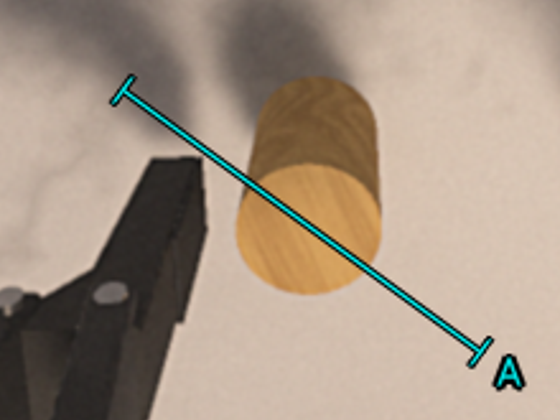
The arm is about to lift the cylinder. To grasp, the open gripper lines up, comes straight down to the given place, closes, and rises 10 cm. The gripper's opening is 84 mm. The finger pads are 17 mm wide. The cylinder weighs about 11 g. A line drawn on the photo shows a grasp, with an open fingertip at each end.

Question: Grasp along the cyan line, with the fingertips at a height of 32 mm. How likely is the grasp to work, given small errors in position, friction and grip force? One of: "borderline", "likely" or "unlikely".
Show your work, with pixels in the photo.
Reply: Open fingertips: (122, 90) and (480, 352)
Way in: clear.
The fingers overlap it by 3 mm from their tips.
Width at the pads: 25 mm
Once gripped, the pads press on it head-on.
Weight: about 11 g
Center of mass: (313, 176), 1 mm horizontally from the middle of where it's gripped
The pads can hold that.
Answer: likely
